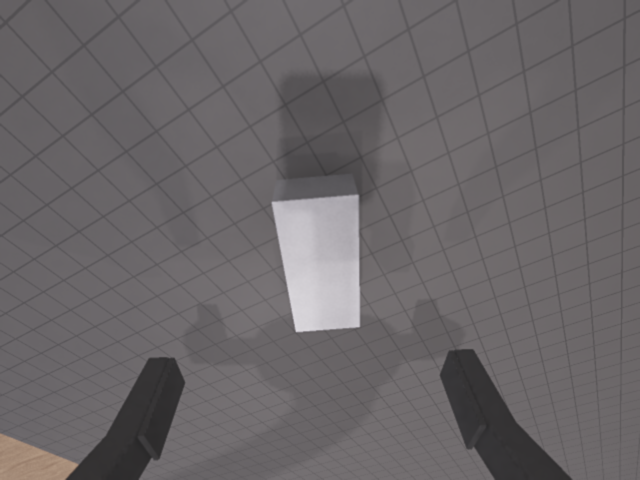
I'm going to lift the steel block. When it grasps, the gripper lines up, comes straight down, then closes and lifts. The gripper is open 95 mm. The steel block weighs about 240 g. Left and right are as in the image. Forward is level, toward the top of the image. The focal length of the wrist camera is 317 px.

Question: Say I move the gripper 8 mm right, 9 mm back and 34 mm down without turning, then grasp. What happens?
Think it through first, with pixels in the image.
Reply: Open fingertips: (226, 314) and (429, 310)
Their height above the table: 7 mm
Way in: clear.
The fingers overlap it by 11 mm from their tips.
Width at the pads: 27 mm
Once gripped, the pads press on it head-on.
Weight: about 240 g
Center of mass: (321, 259), 30 mm horizontally from the middle of where it's gripped
The pads can hold that.
Answer: It's held firmly, and lifts cleanly.

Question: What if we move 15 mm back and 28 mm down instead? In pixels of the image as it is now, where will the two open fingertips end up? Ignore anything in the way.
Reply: (209, 333) and (414, 327)

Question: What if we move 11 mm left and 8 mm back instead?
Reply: (157, 382) and (410, 375)
